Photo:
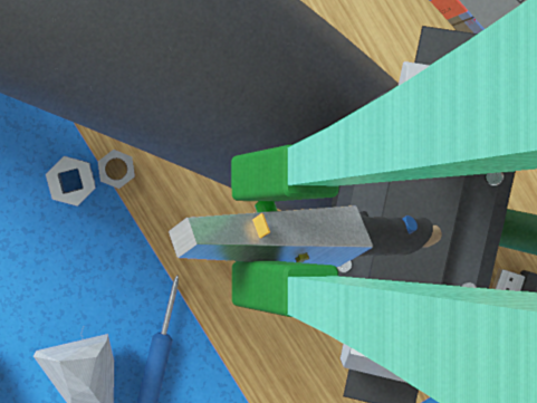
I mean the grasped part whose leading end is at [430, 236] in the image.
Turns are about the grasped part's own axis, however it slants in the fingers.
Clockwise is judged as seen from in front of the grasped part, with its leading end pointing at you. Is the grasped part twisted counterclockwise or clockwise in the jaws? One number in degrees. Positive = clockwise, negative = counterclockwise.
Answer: 27
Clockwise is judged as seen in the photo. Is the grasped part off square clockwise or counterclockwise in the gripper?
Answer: Counterclockwise
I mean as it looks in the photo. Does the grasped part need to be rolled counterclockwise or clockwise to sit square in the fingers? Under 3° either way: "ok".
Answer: Clockwise
